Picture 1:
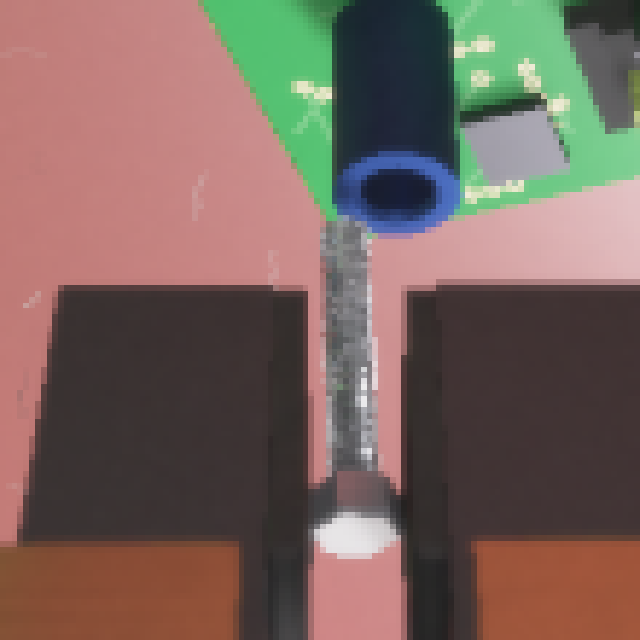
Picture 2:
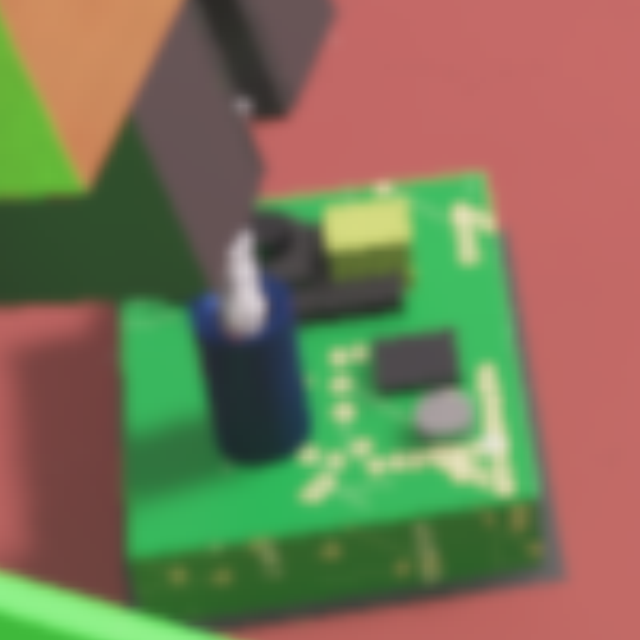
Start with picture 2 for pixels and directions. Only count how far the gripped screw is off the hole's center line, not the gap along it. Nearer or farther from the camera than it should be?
nearer

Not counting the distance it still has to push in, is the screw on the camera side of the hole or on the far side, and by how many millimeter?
On the camera side, 3.4 mm.

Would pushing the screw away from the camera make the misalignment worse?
No
